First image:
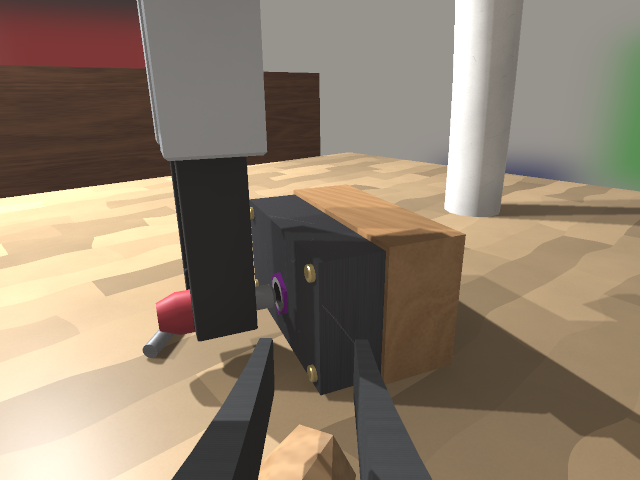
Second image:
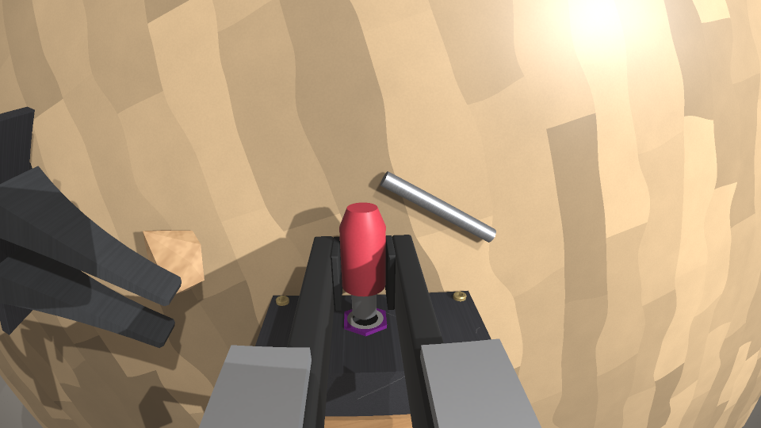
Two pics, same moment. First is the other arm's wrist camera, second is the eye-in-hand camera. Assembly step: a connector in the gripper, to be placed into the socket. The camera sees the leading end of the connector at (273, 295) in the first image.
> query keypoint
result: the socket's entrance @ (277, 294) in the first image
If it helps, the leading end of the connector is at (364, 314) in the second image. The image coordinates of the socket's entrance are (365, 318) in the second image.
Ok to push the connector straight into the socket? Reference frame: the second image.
Yes. It's lined up and straight, so guide it straight in.
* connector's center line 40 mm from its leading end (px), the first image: (171, 314)
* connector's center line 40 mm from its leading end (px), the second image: (362, 220)
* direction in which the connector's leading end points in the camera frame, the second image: [0.00, 0.94, 0.35]
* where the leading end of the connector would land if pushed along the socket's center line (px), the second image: (364, 318)
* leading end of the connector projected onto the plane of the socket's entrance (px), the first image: (277, 294)

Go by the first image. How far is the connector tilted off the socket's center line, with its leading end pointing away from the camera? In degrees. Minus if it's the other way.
0
